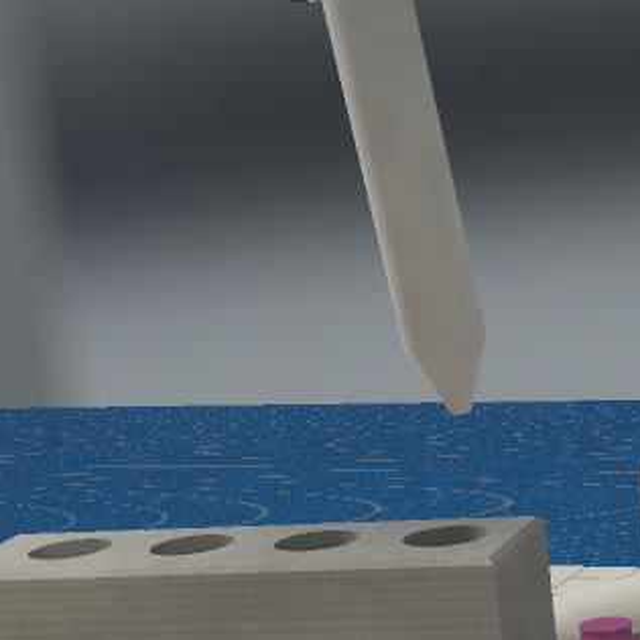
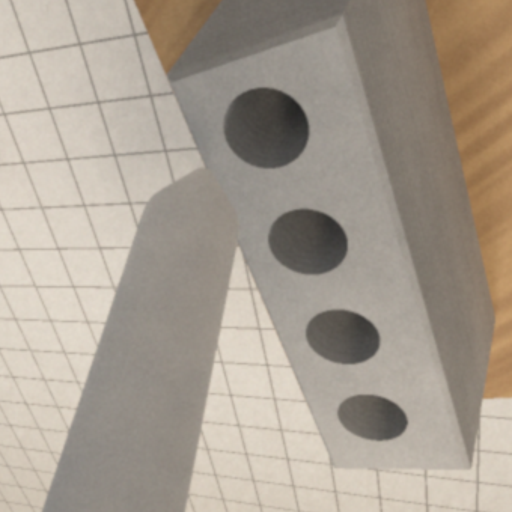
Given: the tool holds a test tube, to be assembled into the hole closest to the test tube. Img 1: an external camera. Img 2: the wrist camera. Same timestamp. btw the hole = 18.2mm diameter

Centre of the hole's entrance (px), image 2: (265, 129)
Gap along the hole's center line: 25.9 mm
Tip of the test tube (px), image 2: (202, 177)

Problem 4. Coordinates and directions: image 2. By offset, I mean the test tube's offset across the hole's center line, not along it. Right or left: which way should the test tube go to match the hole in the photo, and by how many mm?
Right, 6.1 mm

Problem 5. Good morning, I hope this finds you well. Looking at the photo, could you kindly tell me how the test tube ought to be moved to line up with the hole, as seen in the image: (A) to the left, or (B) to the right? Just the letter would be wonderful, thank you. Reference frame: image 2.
B
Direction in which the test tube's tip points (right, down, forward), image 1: [0.18, 0.92, 0.36]
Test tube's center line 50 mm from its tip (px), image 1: (408, 180)
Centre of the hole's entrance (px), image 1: (445, 536)
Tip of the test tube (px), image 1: (461, 411)
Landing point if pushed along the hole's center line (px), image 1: (474, 531)

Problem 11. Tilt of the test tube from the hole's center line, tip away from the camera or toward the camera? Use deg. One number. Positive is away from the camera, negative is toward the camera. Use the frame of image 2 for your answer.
5

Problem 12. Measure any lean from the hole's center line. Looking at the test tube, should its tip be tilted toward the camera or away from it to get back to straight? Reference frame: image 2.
toward
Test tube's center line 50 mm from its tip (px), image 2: (153, 363)

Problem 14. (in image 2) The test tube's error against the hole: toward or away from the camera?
Toward
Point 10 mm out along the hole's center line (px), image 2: (251, 154)
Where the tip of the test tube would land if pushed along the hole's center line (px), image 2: (242, 109)

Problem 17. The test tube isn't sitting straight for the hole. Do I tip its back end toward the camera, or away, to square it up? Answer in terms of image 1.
Away

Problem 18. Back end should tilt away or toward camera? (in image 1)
away
